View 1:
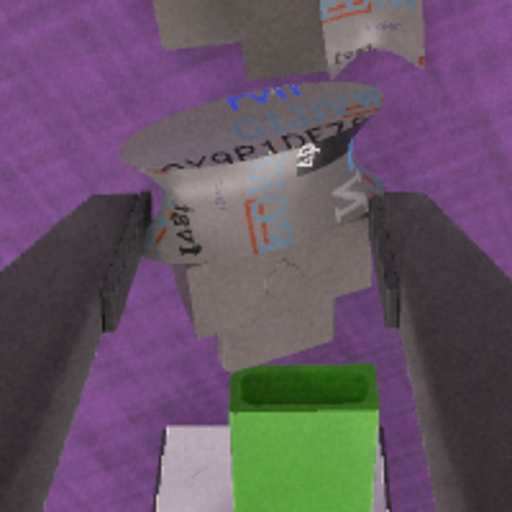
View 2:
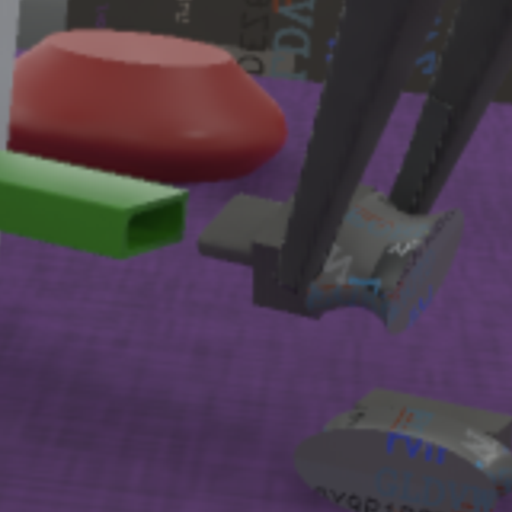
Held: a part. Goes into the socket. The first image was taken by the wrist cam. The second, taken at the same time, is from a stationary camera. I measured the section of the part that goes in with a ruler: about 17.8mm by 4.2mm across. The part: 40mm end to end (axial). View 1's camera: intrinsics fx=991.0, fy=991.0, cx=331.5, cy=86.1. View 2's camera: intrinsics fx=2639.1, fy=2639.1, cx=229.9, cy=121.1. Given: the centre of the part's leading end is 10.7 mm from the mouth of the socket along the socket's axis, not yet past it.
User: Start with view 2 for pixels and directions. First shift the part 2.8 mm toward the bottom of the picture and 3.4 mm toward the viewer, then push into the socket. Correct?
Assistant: No. Tilt the part's back end 4° toward the viewer, pivoting on its tip. Turn it 19° clockwise, as seen from its back end. Then make that move, and slide it straight in.
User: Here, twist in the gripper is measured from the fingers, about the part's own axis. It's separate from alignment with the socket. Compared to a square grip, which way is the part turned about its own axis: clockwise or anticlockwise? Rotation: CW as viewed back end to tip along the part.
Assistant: Anticlockwise
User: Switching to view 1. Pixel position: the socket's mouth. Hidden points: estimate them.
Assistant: (304,387)
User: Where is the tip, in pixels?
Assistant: (278,347)
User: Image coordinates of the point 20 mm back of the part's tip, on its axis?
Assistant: (267,243)
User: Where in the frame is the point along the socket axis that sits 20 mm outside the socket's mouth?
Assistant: (304,292)
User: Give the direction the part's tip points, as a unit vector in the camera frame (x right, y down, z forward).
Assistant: [0.04, 0.86, 0.51]
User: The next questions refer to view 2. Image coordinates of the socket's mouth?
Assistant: (154,225)
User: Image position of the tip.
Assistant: (218,223)
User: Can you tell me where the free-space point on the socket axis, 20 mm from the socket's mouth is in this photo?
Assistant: (252,247)
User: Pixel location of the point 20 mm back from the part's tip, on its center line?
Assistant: (320,246)
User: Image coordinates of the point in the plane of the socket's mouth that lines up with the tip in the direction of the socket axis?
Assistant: (166,212)
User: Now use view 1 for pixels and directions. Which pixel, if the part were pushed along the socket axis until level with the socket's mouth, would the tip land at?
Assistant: (278,397)
